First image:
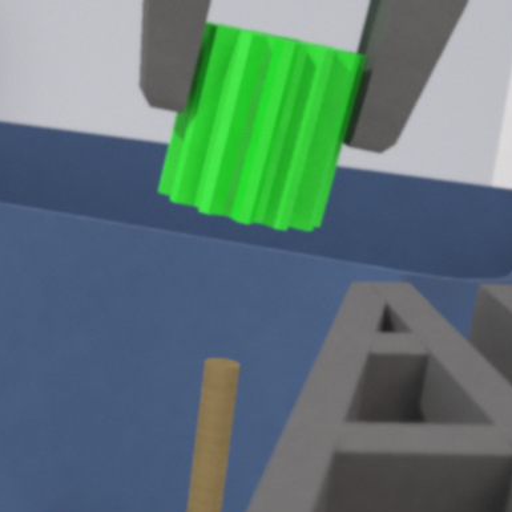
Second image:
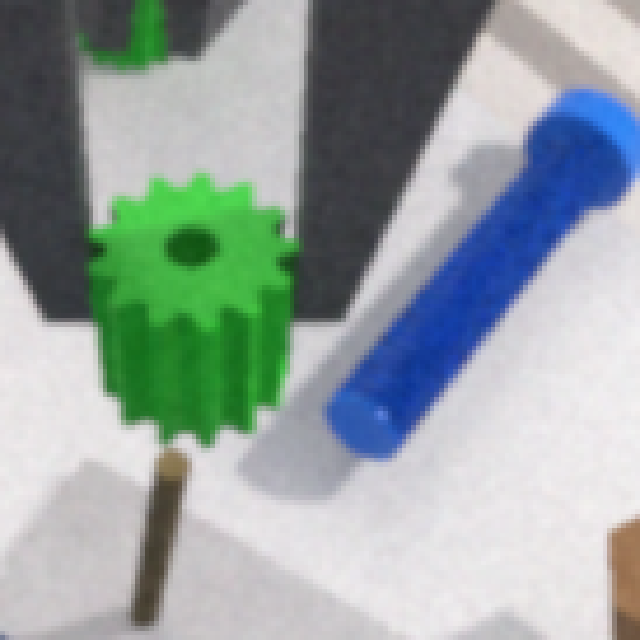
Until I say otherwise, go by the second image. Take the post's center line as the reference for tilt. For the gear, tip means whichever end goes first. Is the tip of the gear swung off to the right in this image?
Yes.

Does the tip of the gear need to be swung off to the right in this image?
No.
